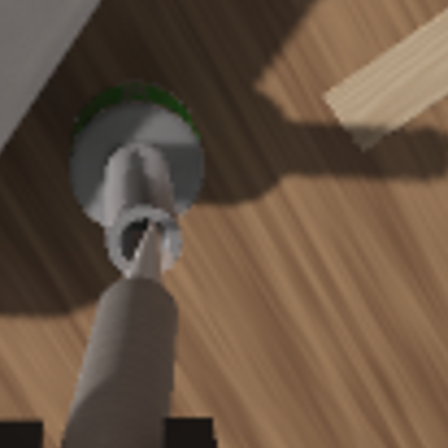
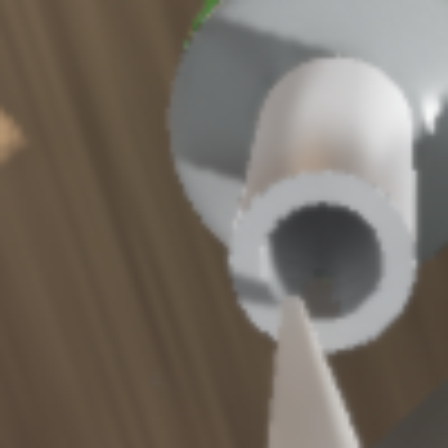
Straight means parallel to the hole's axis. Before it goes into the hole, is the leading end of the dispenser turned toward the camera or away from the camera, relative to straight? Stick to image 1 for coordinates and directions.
away
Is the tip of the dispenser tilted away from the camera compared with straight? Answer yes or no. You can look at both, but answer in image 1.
yes
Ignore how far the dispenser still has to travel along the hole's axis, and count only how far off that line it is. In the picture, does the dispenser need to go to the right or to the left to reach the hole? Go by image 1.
It needs to go to the left.
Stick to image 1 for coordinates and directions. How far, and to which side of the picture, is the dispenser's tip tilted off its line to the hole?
4.8° to the right
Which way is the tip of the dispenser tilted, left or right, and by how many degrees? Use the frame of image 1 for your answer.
Right, 4.8 degrees
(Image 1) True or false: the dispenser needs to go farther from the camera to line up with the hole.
True
